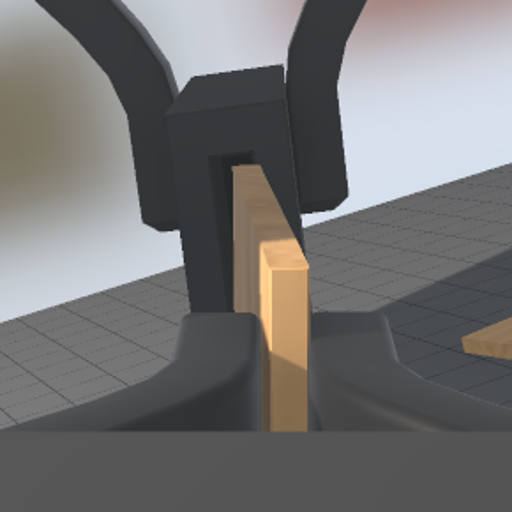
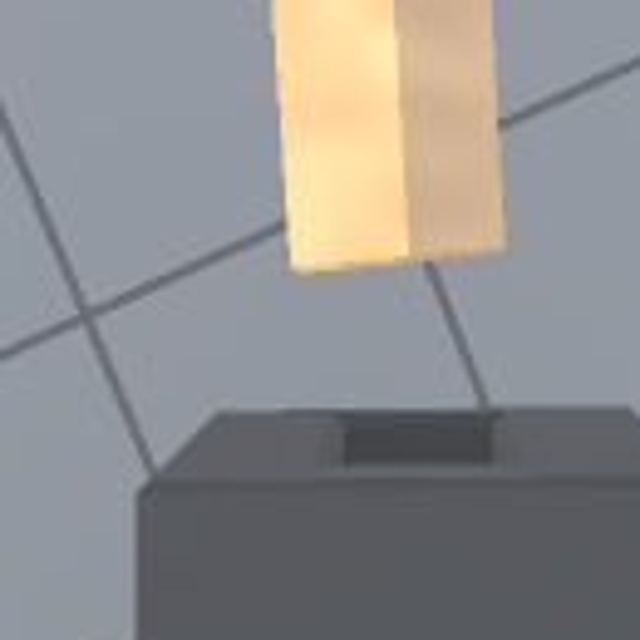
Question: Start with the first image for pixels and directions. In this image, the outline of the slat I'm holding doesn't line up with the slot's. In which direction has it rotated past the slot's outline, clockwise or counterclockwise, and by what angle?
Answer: Clockwise, 7°.
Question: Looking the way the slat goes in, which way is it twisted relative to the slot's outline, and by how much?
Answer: Clockwise, 7°
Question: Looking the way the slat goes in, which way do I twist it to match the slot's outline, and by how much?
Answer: Counterclockwise, 7°
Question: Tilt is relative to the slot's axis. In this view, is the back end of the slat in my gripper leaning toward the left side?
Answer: No
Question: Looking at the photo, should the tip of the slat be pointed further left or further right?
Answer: It should be pointed further right.
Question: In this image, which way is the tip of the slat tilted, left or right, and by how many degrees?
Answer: Left, 4 degrees
